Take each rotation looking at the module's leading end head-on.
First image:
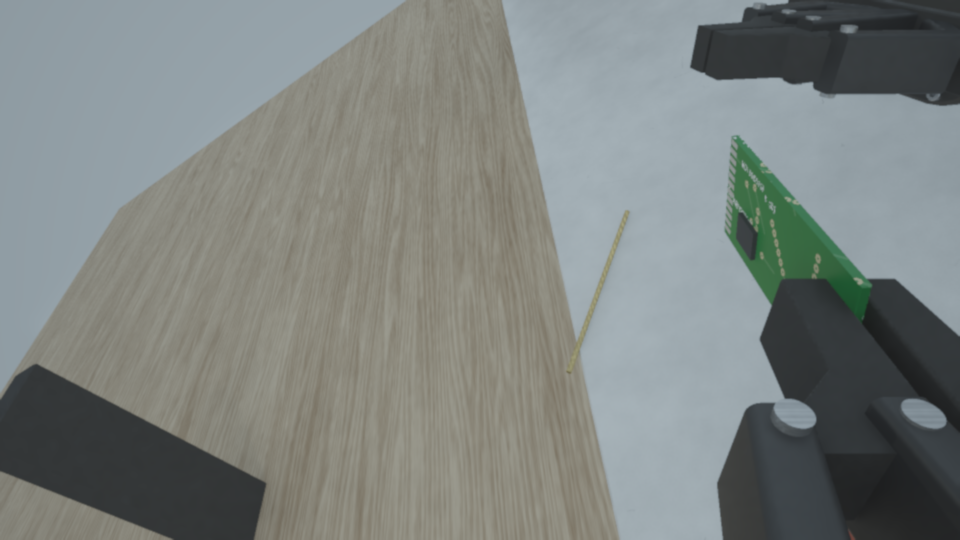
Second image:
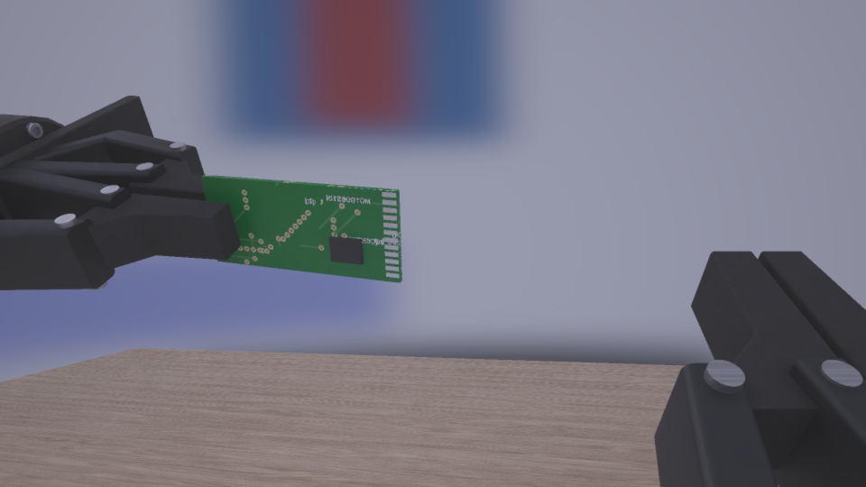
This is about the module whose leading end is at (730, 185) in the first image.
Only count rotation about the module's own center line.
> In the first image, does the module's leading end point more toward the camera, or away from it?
away

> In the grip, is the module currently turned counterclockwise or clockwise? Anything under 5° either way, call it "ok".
clockwise

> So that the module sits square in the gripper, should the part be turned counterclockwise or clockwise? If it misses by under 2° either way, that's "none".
counterclockwise
